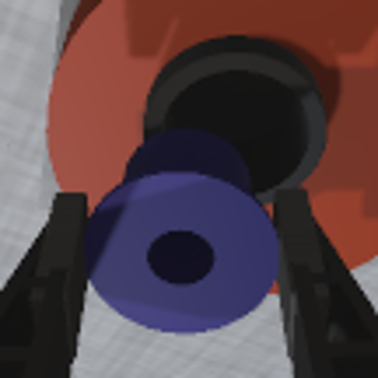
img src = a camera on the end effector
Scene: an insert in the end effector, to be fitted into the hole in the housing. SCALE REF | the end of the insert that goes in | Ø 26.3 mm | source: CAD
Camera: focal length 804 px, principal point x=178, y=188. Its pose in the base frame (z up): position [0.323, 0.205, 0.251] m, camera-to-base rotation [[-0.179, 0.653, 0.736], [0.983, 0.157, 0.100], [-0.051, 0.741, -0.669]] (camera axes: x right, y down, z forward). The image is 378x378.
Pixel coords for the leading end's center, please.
x=186, y=185
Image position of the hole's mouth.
x=235, y=137
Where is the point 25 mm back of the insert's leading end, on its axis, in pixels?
x=181, y=255
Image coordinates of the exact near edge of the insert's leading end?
x=183, y=128
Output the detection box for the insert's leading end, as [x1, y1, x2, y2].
[123, 128, 249, 237]
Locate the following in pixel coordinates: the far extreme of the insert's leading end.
x=189, y=237
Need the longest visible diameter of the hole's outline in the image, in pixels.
149 px
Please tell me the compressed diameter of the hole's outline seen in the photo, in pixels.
127 px
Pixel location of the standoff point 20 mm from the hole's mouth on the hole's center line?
x=240, y=192
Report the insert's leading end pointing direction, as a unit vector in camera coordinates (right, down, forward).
[0.05, -0.51, 0.86]
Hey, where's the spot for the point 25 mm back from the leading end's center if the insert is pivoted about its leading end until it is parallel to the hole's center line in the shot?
x=186, y=263
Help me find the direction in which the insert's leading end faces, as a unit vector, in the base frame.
[0.29, 0.05, -0.96]
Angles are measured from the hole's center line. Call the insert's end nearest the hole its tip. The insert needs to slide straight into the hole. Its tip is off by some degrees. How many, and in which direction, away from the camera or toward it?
4 degrees, away from the camera.
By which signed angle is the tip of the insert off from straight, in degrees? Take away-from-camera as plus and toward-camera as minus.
+4°
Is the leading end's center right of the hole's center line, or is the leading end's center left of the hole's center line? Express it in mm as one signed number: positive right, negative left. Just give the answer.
-10.6
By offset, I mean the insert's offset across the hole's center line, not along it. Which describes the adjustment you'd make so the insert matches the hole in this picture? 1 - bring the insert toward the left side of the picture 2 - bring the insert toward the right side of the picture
2
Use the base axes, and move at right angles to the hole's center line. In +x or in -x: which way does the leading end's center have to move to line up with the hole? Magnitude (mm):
-x, 8.0 mm
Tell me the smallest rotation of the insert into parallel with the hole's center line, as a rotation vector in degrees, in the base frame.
[-3, 4, -1]
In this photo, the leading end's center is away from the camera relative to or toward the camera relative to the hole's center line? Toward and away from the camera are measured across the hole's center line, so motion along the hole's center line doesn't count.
away
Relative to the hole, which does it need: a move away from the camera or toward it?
toward
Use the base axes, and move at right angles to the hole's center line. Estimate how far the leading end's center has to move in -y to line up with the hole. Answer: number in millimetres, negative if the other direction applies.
-8.9
